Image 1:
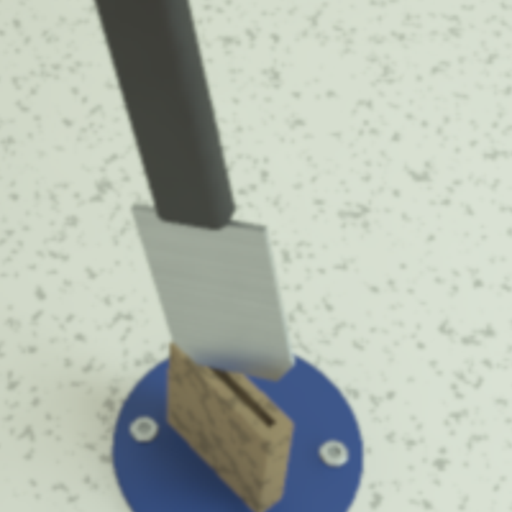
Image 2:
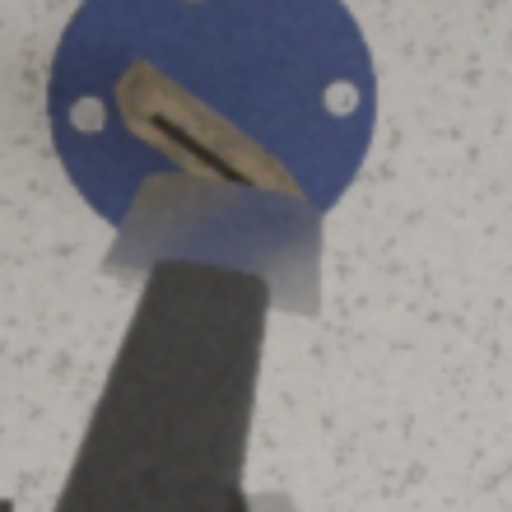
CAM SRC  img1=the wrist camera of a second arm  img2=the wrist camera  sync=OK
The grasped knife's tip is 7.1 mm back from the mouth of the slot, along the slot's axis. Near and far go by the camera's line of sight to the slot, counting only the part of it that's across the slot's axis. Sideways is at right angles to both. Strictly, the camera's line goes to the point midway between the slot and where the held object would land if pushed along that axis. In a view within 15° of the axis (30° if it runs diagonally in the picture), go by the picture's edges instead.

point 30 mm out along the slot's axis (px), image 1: (236, 304)
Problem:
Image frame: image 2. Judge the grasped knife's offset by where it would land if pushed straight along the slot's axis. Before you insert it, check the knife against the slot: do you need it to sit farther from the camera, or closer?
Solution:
Closer
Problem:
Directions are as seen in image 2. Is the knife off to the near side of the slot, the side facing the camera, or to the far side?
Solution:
far
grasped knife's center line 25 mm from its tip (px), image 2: (225, 229)
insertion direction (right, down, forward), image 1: [-0.04, 0.67, 0.74]
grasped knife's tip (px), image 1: (237, 371)
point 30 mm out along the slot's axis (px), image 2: (247, 216)
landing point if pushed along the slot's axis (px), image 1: (236, 388)
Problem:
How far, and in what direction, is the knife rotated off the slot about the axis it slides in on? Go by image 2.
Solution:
29 degrees counterclockwise
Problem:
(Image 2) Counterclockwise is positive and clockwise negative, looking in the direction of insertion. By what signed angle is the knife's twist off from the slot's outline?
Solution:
+29°
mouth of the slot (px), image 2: (221, 167)
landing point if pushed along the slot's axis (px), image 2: (231, 175)
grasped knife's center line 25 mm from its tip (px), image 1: (220, 302)
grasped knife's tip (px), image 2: (237, 185)
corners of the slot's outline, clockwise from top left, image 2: (157, 110), (292, 212), (283, 223), (147, 122)
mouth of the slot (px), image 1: (229, 382)
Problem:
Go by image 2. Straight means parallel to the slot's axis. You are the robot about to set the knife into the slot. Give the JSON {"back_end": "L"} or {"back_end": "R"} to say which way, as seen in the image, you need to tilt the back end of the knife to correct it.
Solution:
{"back_end": "R"}
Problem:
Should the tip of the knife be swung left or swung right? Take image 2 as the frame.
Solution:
It should be swung left.
